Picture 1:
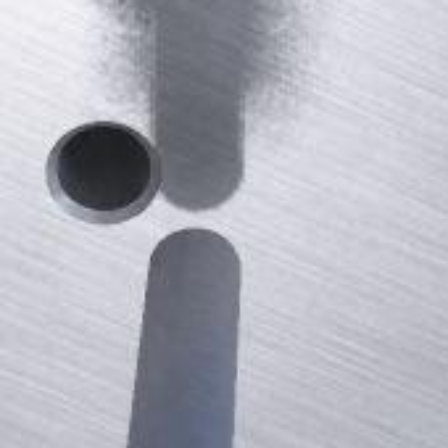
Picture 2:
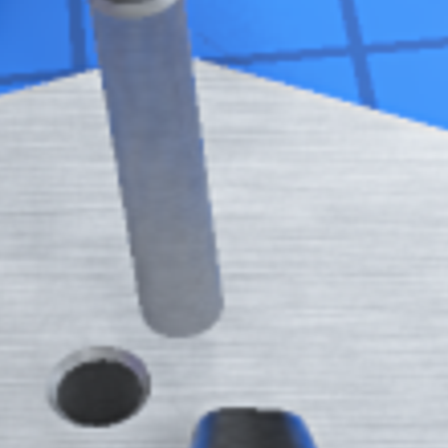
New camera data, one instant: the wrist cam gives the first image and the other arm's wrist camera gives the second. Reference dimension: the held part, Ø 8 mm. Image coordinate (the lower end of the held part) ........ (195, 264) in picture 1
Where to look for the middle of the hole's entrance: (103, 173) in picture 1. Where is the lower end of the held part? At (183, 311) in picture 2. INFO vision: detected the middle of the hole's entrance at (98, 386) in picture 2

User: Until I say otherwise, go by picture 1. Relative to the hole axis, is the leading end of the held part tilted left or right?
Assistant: Right

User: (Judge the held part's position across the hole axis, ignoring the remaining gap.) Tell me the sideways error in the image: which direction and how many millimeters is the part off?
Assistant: Right, 8 mm

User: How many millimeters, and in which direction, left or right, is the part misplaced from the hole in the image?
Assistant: 8 mm, right

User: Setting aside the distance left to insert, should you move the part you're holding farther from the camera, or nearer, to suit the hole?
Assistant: Nearer

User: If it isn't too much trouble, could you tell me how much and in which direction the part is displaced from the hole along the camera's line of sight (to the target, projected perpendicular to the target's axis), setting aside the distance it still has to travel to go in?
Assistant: 3 mm away from the camera
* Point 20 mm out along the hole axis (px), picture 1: (99, 283)
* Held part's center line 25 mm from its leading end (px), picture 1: (182, 416)
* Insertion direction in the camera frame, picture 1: [0.03, -0.49, 0.87]
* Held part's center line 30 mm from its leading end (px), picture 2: (149, 84)
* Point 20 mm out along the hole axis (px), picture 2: (84, 249)
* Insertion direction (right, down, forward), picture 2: [0.03, 0.74, 0.67]
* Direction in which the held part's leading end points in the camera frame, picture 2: [0.09, 0.73, 0.67]
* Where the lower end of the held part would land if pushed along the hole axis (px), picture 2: (187, 382)
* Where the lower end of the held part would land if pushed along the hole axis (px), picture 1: (193, 207)
